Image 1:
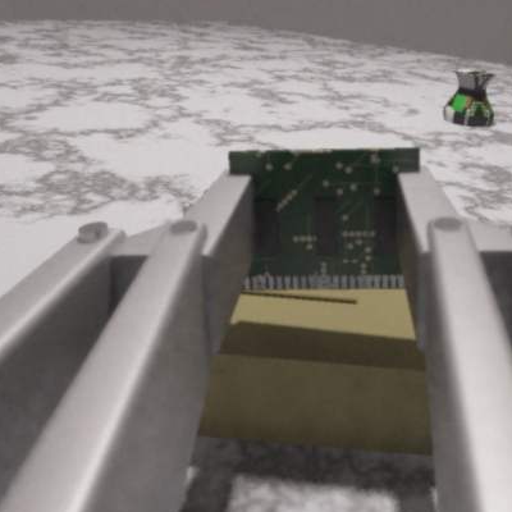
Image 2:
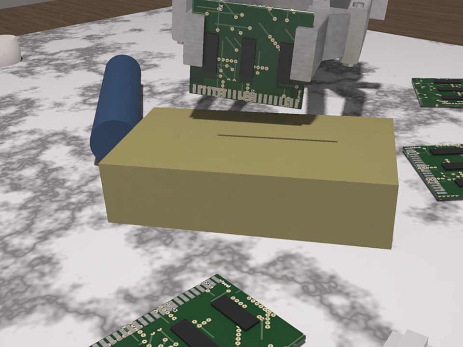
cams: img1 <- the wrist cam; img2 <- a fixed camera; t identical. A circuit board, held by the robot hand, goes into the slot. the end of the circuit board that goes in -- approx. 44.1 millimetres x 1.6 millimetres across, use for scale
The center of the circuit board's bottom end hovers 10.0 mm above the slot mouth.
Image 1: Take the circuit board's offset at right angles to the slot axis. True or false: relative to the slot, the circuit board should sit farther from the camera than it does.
True

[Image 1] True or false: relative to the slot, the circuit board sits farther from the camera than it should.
False

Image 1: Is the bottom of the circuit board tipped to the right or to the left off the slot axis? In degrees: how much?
6 deg right

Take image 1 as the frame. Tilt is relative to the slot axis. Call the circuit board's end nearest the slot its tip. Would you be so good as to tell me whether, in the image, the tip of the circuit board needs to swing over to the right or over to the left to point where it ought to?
It needs to swing 6° over to the left.

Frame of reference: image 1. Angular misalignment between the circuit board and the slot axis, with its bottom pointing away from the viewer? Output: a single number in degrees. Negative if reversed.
0

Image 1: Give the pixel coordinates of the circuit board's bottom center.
(328, 288)

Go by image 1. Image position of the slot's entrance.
(275, 294)

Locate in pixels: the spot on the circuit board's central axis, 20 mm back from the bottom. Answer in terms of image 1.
(325, 214)

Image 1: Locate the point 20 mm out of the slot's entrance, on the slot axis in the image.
(279, 228)

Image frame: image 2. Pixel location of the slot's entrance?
(276, 137)

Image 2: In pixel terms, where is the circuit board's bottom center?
(244, 100)

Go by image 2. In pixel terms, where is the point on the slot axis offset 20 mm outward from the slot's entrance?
(276, 85)

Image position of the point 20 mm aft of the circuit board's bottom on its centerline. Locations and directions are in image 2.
(249, 49)

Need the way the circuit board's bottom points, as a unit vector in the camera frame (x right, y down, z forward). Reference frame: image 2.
[-0.07, 0.87, 0.48]

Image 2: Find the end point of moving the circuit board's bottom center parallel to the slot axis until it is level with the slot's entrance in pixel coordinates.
(245, 124)

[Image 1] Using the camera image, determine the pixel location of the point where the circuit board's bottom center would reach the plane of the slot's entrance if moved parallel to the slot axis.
(325, 323)

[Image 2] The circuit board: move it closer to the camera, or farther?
Closer

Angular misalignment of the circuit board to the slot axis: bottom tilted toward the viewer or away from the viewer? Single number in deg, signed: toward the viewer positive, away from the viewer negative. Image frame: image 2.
-1
